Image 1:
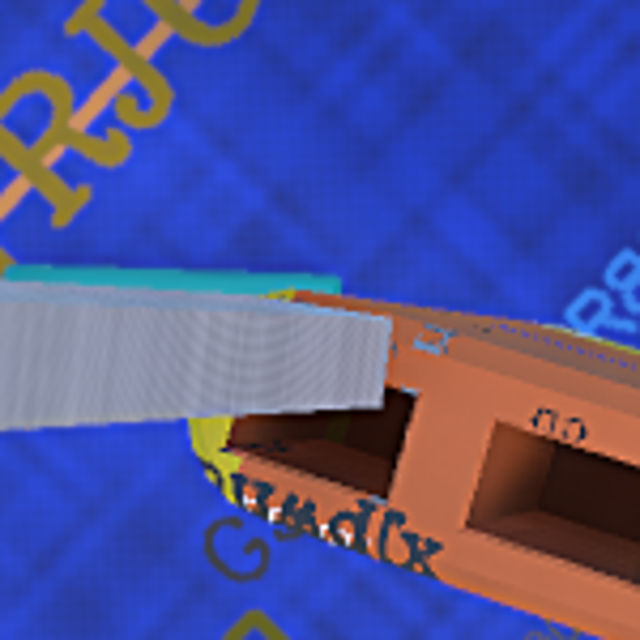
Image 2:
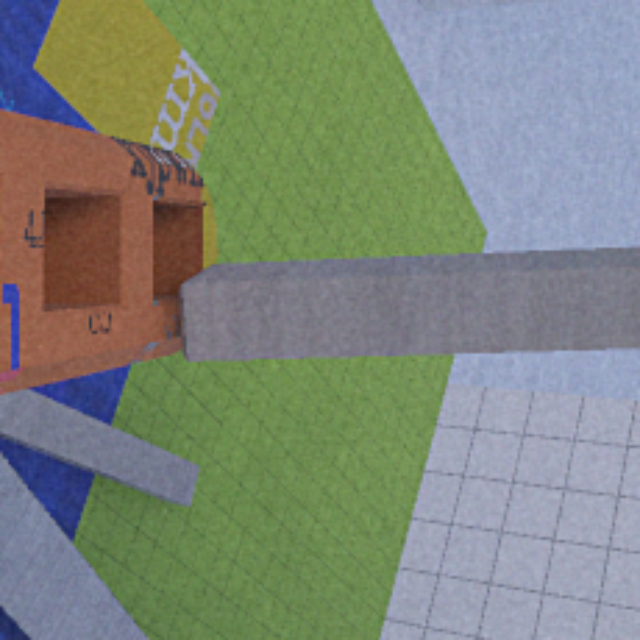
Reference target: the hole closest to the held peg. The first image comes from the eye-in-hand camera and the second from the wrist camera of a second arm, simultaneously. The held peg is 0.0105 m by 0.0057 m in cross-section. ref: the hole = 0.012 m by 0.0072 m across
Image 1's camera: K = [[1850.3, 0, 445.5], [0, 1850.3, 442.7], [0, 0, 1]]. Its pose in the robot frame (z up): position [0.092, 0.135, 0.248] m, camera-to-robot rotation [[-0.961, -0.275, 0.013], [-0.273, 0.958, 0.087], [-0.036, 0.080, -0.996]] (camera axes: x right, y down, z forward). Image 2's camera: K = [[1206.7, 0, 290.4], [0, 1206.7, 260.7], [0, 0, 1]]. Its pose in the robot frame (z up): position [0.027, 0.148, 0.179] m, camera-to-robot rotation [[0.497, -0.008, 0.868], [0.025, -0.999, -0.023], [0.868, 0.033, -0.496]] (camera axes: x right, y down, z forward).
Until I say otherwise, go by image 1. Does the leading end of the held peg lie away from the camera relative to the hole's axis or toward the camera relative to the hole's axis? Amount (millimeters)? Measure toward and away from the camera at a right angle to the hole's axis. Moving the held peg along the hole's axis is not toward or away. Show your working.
Image 1: tip at (318, 349), hole at (317, 421)
Image 2: tip at (195, 310), hole at (183, 250)
Let g be the gap along the axis, d the offset away from image 1's camera, and s the offset downward in image 1
s ≈ -4.7 mm
In image 1 it looks -0.2 mm out along the axis: 0.37 g + 0.93 d + 0.05 s = -0.2
In image 2 it looks 1.0 mm out along the axis: 0.94 g + 0.32 d - 0.09 s = 1.0
Solving: g = 0.7 mm, d = -0.2 mm
Answer: Toward, 0.2 mm
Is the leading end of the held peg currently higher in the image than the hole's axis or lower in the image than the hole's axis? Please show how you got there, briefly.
Tip at (318, 349), hole at (317, 421)
Gap along the axis ≈ 0.7 mm
Pushed straight in, it lands at (321, 350)
Its miss has a component of 70.9 px up in the image
Scale that way ≈ 15.16 px/mm
Offset = 70.9 / 15.16 = 4.7 mm
Answer: Higher
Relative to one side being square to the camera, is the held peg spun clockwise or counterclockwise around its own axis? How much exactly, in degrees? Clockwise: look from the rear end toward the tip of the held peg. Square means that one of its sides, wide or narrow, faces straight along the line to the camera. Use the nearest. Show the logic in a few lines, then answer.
Across its tip, its midline runs from (313, 386) to (323, 313)
Square to the camera, that would run from (318, 386) to (318, 313)
So it's rolled about 9° clockwise
Answer: Clockwise, 9°
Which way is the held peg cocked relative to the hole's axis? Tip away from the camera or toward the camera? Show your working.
If it were straight, the held peg would be seen about 21° from end-on
It's seen about 27° from end-on
Its rear end leans 27 - 21 = 6° away from the camera, so its tip points toward the camera
Answer: Toward
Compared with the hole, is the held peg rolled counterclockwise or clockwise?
Counterclockwise
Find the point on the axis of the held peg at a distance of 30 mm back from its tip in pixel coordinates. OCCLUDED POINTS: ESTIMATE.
(49, 348)
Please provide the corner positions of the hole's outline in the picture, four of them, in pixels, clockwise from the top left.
(251, 343), (415, 395), (384, 500), (223, 446)
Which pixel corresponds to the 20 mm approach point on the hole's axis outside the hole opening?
(186, 426)
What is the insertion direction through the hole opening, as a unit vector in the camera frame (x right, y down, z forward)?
[0.30, -0.03, 0.95]
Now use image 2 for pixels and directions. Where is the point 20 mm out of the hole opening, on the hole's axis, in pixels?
(445, 252)
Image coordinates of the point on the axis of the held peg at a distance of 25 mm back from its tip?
(526, 298)
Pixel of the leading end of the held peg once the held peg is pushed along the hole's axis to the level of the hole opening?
(187, 310)
